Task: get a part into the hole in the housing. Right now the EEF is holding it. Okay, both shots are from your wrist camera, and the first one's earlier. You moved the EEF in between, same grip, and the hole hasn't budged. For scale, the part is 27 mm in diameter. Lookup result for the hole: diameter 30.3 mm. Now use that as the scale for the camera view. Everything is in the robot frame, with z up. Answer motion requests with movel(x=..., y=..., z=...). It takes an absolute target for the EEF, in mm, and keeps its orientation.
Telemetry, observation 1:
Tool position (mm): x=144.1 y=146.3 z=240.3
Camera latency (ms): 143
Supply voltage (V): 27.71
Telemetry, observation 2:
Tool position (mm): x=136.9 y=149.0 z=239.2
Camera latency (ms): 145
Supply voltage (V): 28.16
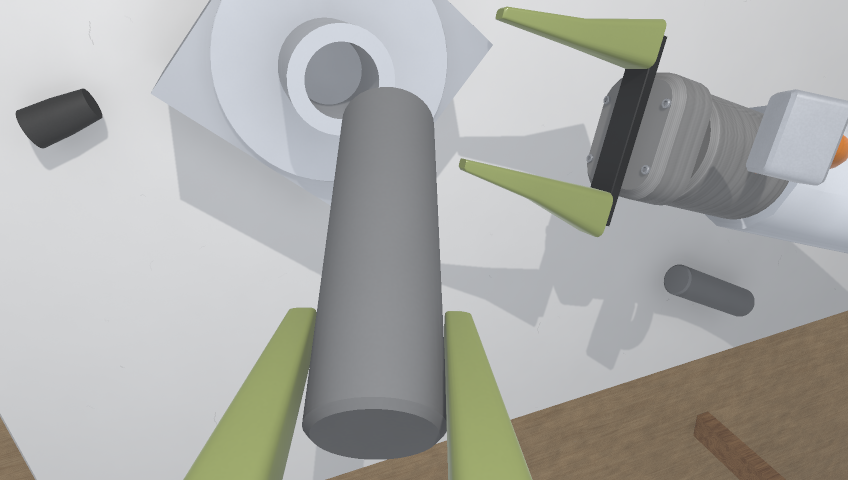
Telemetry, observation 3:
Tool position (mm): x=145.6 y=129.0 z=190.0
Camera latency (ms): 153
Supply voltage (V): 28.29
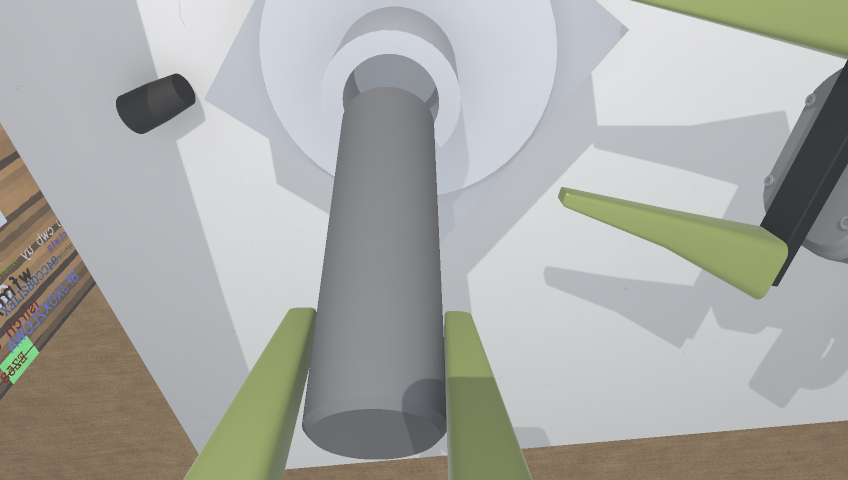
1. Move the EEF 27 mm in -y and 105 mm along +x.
movel(x=250.6, y=102.0, z=190.0)

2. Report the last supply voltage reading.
28.29 V
